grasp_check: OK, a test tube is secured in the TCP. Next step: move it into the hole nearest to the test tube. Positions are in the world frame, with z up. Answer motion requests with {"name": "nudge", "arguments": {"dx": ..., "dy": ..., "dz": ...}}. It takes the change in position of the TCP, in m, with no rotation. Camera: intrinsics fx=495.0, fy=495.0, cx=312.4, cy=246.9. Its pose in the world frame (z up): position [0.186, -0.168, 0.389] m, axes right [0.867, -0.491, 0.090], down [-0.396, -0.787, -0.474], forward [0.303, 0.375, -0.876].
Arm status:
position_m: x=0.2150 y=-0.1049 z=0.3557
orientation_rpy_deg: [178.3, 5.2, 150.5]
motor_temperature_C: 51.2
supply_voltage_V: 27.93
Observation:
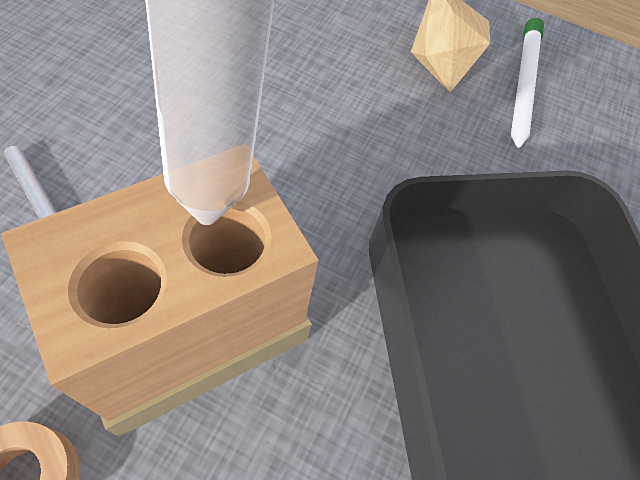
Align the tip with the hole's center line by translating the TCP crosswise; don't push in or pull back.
{"name": "nudge", "arguments": {"dx": 0.0026, "dy": -0.0059, "dz": 0.0000}}
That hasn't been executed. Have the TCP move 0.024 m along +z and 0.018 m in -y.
{"name": "nudge", "arguments": {"dx": 0.0000, "dy": -0.0180, "dz": 0.0240}}
